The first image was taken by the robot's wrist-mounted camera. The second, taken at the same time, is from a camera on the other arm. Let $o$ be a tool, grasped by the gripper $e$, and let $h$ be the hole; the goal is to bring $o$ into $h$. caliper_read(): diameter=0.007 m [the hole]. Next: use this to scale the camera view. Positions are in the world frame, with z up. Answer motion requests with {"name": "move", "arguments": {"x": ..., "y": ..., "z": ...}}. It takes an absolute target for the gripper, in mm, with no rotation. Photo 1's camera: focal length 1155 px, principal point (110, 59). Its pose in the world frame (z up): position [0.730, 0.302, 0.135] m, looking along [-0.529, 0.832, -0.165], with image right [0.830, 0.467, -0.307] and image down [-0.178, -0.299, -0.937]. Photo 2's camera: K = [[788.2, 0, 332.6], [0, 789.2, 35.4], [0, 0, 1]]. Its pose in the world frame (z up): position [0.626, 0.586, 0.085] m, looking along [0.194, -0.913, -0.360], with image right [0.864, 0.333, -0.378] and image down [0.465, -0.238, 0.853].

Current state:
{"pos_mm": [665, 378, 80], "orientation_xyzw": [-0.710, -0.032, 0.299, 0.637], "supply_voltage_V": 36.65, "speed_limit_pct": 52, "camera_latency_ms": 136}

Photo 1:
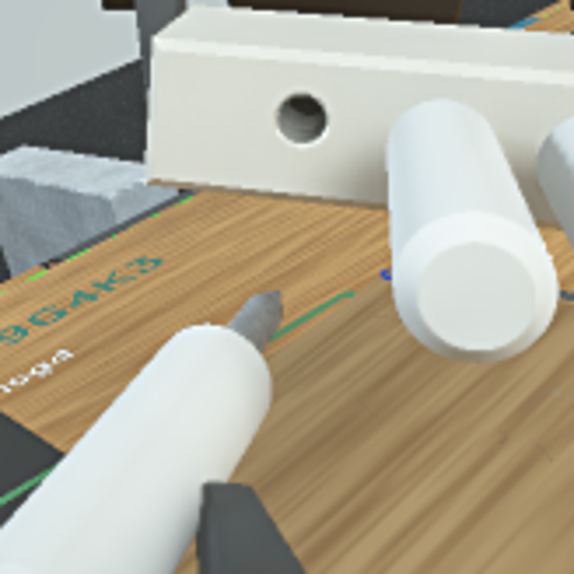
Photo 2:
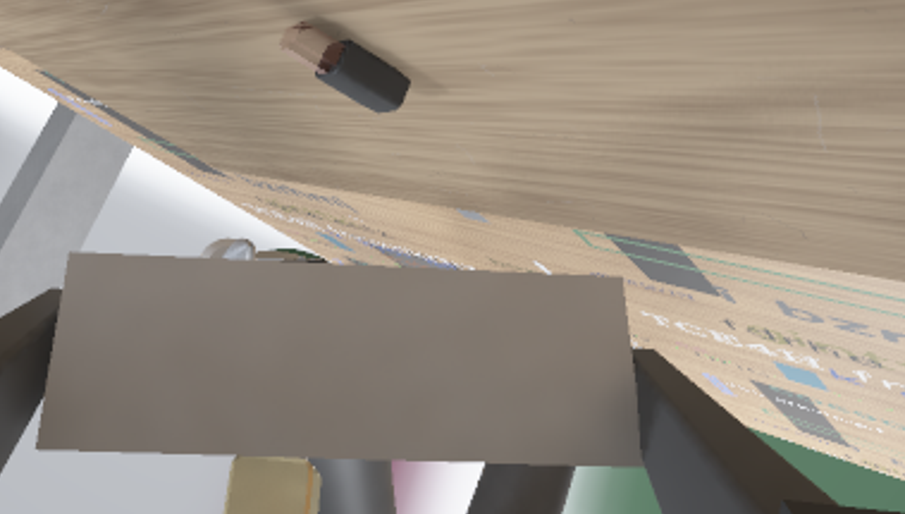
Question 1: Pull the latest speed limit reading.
52%

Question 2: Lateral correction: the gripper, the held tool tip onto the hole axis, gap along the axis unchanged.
{"name": "move", "arguments": {"x": 673, "y": 382, "z": 101}}
